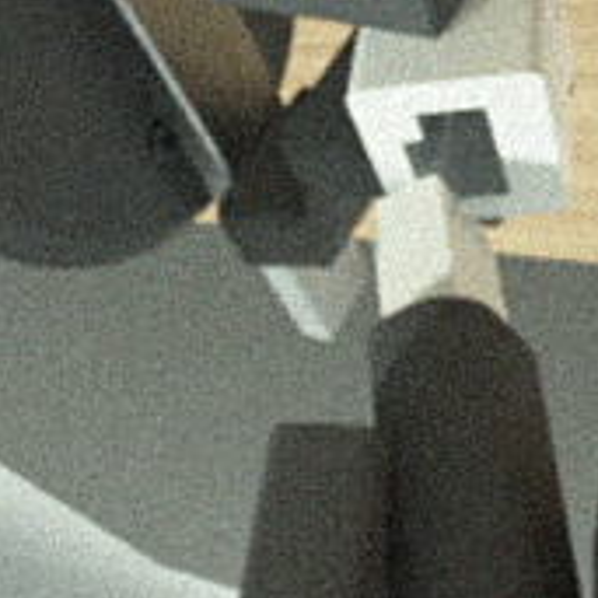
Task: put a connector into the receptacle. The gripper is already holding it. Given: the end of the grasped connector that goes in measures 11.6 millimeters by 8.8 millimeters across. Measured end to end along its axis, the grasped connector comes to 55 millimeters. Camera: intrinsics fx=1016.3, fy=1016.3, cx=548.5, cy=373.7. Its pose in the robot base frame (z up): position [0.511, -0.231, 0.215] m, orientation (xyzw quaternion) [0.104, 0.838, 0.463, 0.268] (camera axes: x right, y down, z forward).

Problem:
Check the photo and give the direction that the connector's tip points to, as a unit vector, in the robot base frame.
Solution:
[0.48, -0.18, -0.86]
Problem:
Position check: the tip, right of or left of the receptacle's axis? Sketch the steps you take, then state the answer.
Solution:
Tip at [435, 219], receptacle at [464, 155]
Gap along the axis ≈ 3.3 mm
Pushed straight in, it lands at [438, 194]
Its miss has a component of 22.4 px left
Scale that way ≈ 10.4 px/mm
Offset = 22.4 / 10.4 = 2.2 mm
So: Left
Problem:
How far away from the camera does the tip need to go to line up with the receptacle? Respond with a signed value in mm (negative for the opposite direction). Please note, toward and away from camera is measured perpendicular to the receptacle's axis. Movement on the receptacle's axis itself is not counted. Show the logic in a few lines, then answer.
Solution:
Tip at [435, 219], receptacle at [464, 155]
Gap along the axis ≈ 3.3 mm
Pushed straight in, it lands at [438, 194]
Its miss has a component of 41.1 px farther from the camera
Scale that way ≈ 7.06 px/mm
Offset = 41.1 / 7.06 = 5.8 mm
So: -5.8
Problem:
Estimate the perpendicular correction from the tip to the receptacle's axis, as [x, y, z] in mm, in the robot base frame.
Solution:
[-4.8, -3.6, -1.4]
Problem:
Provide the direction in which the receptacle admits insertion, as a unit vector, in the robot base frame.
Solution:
[0.33, -0.08, -0.94]
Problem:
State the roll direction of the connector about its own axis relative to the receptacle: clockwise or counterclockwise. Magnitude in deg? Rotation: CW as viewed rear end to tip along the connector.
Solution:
14° counterclockwise
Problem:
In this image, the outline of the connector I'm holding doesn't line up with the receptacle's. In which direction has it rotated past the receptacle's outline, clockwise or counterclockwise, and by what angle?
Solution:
Counterclockwise, 14°.
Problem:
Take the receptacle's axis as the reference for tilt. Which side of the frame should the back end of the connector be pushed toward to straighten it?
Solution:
Left
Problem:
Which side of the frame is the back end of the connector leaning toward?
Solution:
Right
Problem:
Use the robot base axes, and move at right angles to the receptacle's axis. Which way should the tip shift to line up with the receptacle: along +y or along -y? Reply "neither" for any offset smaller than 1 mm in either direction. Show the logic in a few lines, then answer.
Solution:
Move right ≈ 2.2 mm, along [-0.77, 0.55, -0.32]
Move farther from the camera ≈ -5.8 mm, along [0.55, 0.83, 0.12]
y: 2.2 × 0.55 + -5.8 × 0.83 = -3.6 mm
So: -y
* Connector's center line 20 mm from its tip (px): [461, 396]
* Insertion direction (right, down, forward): [0.02, -0.85, 0.52]
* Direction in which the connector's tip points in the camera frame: [-0.17, -0.85, 0.50]
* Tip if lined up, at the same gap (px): [462, 181]
